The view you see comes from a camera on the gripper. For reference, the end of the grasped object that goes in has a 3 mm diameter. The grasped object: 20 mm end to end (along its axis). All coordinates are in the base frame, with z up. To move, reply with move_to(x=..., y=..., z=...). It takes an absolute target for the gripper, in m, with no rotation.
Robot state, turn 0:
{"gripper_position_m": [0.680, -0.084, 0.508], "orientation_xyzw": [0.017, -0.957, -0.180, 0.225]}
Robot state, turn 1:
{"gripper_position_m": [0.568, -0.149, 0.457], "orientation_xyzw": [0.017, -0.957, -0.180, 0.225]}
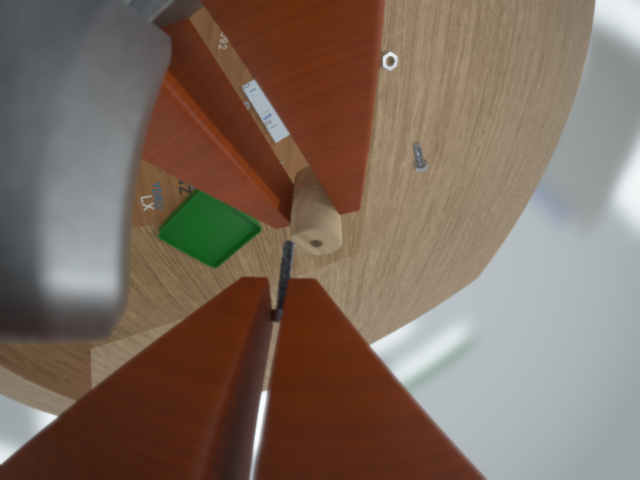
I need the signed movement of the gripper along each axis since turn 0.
[-0.112, -0.065, -0.051]
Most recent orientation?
[0.017, -0.957, -0.180, 0.225]
